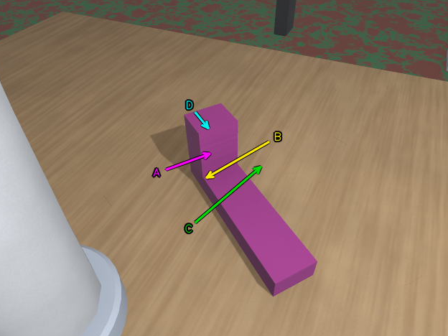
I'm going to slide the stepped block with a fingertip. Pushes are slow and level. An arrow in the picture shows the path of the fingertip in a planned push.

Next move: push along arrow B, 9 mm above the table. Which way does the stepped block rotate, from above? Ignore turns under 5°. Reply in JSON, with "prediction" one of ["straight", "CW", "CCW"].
{"prediction": "CCW"}
